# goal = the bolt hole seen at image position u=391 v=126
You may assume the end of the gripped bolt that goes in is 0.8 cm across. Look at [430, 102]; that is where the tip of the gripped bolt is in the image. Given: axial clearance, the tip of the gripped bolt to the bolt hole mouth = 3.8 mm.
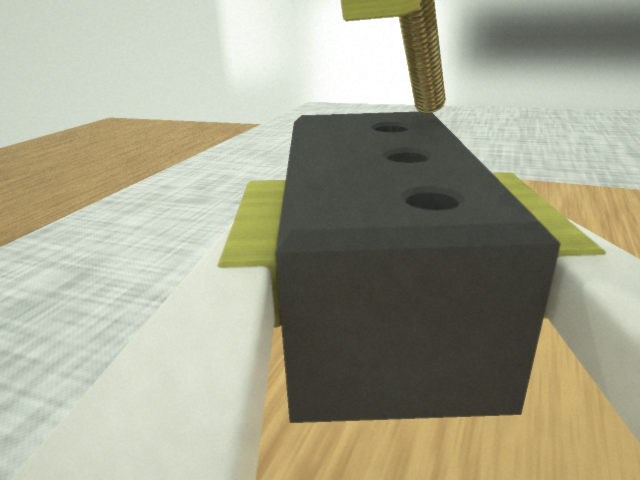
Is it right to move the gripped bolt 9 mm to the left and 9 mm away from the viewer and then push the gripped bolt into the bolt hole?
No. That move goes the wrong way. Tilt the gripped bolt's tail end 11° to the right and 32° away from the viewer, pivoting on its leading end. Shift the gripped bolt 9 mm to the left and 9 mm toward the viewer. Then guide it straight in.
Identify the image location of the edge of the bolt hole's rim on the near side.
[390, 131]
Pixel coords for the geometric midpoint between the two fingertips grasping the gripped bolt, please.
[406, 5]
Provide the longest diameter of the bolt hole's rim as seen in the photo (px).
35
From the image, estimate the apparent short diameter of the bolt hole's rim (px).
9
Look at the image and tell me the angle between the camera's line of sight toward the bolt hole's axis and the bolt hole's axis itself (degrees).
76
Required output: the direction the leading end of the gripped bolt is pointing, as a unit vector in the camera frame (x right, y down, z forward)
[0.29, 0.52, 0.81]
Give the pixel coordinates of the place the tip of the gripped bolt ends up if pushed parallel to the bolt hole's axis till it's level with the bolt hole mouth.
[429, 118]
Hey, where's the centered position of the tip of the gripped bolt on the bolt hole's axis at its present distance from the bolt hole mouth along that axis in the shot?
[392, 110]
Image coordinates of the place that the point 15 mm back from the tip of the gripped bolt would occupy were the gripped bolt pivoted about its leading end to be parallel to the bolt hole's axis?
[435, 38]
